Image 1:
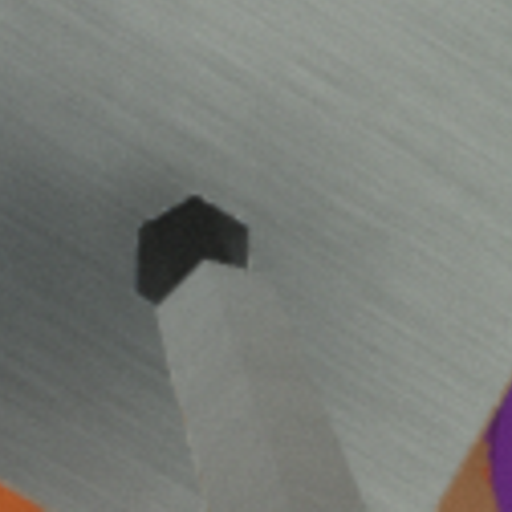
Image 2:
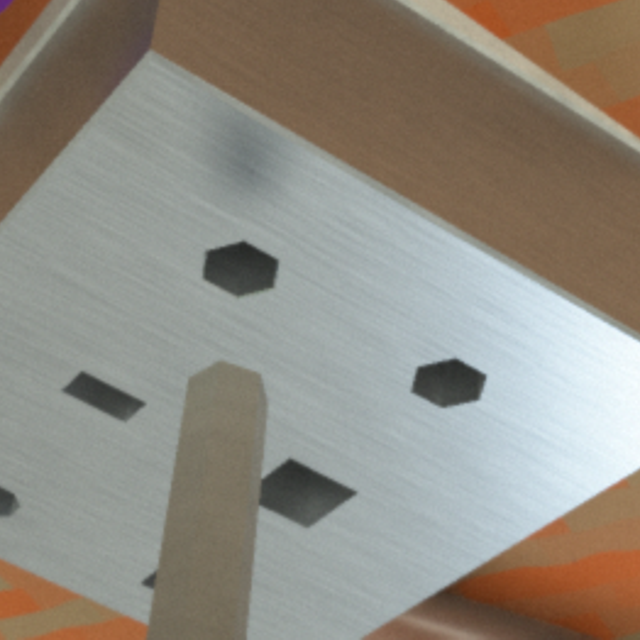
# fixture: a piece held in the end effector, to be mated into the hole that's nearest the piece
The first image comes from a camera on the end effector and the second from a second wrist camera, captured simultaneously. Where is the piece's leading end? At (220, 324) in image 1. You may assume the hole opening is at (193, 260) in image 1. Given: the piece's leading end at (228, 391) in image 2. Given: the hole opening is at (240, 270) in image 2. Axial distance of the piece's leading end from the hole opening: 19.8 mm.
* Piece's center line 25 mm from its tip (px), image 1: (271, 475)
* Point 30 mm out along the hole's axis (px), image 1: (235, 365)
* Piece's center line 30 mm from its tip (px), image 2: (201, 601)
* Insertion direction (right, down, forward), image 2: [0.11, -0.61, 0.78]
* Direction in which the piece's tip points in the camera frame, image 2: [0.13, -0.52, 0.85]
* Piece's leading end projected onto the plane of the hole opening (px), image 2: (239, 271)
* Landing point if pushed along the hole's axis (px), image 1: (193, 259)
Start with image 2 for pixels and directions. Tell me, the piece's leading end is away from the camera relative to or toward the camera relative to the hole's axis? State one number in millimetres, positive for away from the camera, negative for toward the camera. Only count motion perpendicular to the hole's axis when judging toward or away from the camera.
0.1
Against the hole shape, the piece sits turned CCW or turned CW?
CCW
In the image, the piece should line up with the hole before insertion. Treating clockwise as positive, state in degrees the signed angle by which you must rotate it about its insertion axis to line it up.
+16°
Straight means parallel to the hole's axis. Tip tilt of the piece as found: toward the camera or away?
As found, the tip is tilted 7° away from the camera.
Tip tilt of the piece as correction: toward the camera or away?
As correction, the tip should be tilted 7° toward the camera.
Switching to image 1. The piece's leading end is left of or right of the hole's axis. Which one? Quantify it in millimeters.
Right, 0.1 mm
